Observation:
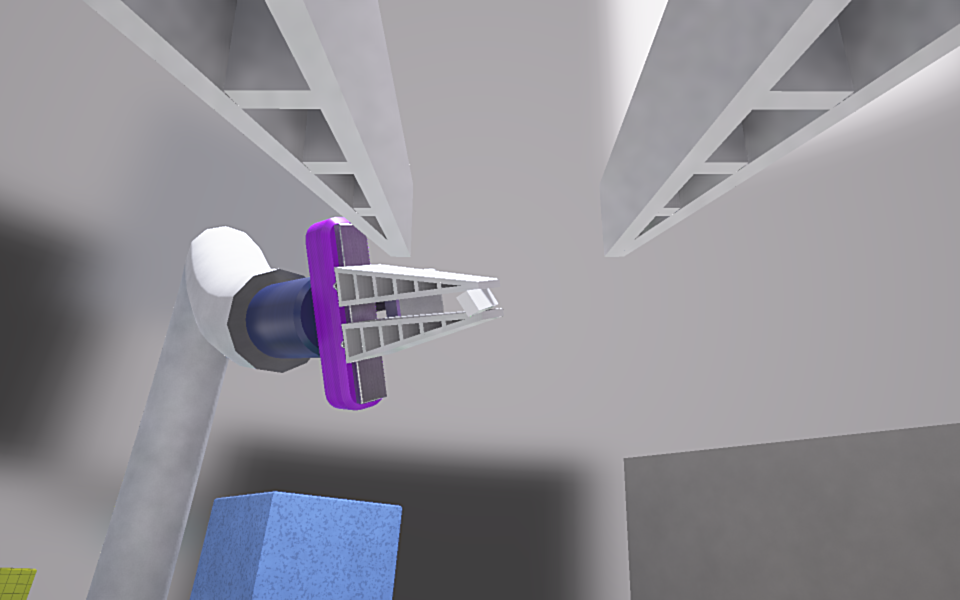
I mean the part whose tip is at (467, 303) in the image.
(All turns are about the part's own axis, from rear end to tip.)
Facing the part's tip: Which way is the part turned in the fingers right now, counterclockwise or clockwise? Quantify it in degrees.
Counterclockwise, 25.8°
